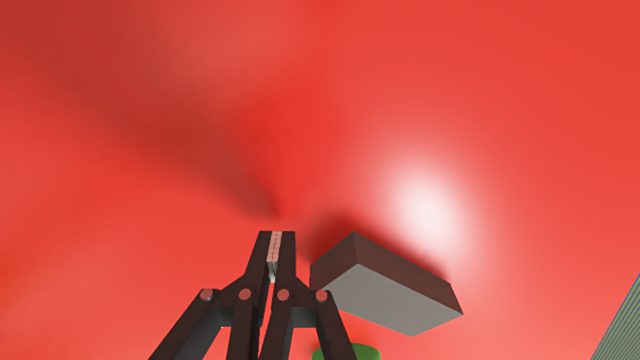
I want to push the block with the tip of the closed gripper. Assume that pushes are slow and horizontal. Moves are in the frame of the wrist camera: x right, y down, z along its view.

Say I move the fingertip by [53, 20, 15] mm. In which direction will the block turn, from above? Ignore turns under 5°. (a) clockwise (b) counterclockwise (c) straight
a

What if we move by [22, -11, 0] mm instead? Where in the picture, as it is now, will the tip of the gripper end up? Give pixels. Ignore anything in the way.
[319, 222]
